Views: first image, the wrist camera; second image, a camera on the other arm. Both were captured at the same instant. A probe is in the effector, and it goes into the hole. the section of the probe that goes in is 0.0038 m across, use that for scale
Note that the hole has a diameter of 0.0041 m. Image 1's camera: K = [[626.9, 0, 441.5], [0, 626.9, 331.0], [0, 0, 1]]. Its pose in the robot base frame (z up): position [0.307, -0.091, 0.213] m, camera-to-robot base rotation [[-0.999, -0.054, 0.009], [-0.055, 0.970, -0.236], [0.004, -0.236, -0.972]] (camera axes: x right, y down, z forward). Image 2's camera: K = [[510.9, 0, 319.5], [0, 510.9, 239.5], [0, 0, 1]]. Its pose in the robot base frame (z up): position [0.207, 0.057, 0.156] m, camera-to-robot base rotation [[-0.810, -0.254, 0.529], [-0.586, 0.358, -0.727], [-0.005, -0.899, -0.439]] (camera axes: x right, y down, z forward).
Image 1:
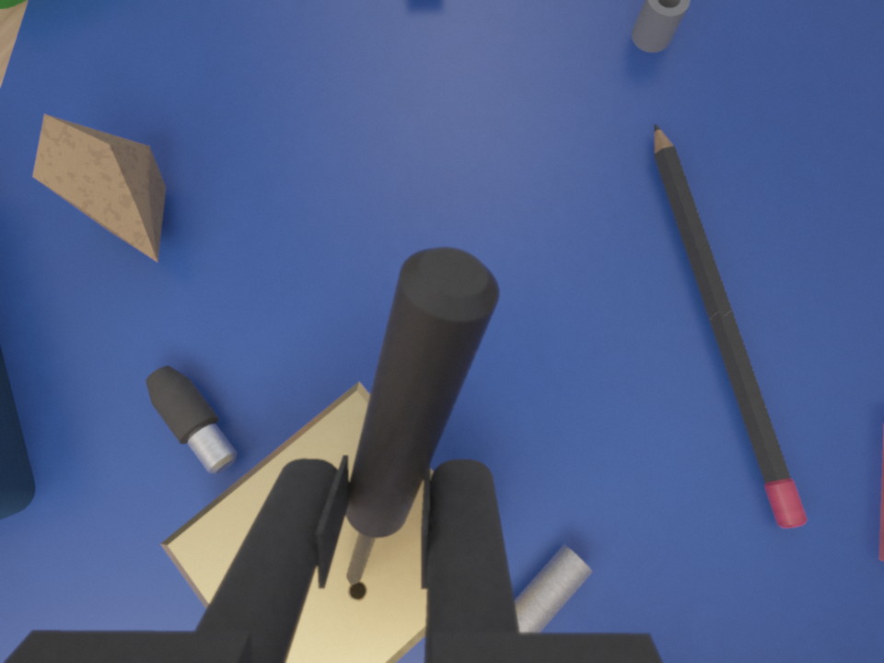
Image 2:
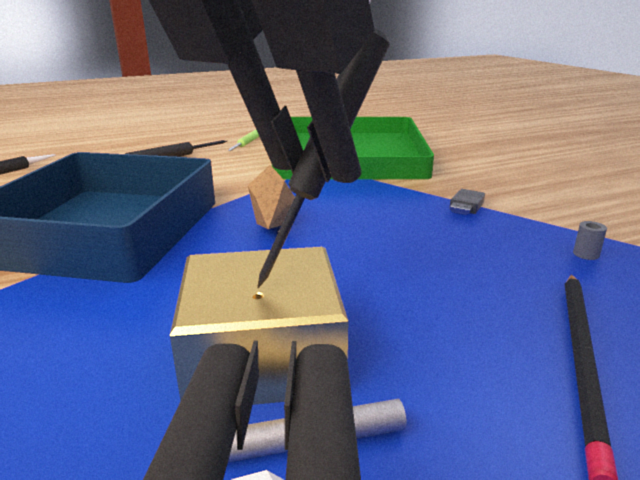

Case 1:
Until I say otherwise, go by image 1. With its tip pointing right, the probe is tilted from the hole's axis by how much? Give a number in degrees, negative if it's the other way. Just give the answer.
-12.6
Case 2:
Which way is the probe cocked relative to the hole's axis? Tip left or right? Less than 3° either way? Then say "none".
Left
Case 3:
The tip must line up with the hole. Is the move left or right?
Right
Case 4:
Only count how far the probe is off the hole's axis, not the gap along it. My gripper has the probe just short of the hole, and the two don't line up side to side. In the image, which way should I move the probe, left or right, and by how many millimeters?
Right, 1.3 mm
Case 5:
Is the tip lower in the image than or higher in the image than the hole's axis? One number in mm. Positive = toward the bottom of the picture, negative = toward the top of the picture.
-1.9
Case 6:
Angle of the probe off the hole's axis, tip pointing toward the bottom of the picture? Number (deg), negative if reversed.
27.3
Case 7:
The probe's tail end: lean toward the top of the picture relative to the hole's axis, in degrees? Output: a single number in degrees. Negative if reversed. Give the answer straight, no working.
27.3
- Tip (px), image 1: (351, 584)
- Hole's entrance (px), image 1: (357, 591)
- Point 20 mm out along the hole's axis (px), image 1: (345, 606)
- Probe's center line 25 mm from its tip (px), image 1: (365, 542)
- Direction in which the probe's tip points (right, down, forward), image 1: [-0.22, 0.65, 0.73]
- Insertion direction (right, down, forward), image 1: [0.00, 0.24, 0.97]
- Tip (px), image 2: (257, 288)
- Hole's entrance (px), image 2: (257, 295)
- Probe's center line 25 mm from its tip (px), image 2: (284, 230)
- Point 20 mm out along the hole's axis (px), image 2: (254, 250)
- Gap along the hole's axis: 2.0 mm
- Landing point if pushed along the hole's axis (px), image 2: (258, 292)
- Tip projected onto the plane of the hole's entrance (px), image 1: (352, 582)
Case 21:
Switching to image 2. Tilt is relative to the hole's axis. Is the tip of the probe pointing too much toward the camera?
Yes
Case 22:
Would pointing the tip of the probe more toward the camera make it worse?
Yes
